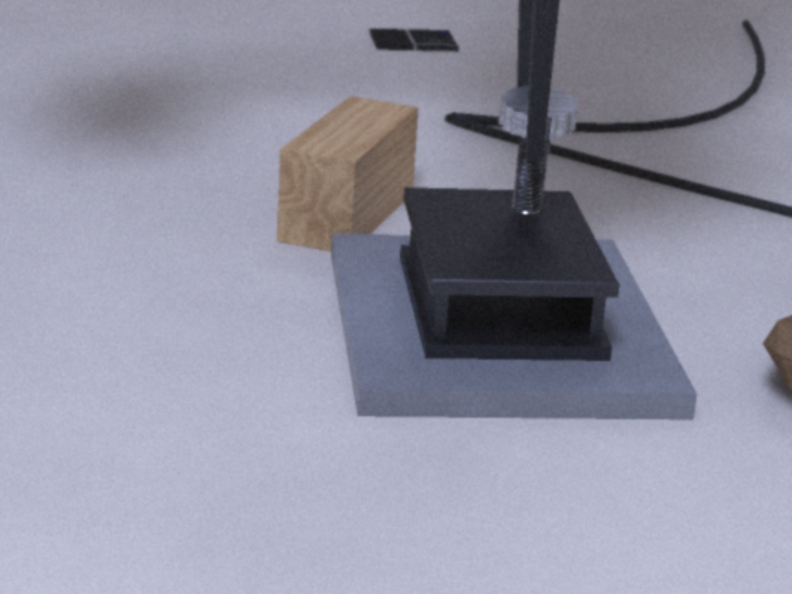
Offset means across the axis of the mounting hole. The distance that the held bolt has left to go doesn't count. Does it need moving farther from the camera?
Yes.

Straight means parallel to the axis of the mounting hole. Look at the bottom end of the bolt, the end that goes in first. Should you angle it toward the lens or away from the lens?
toward
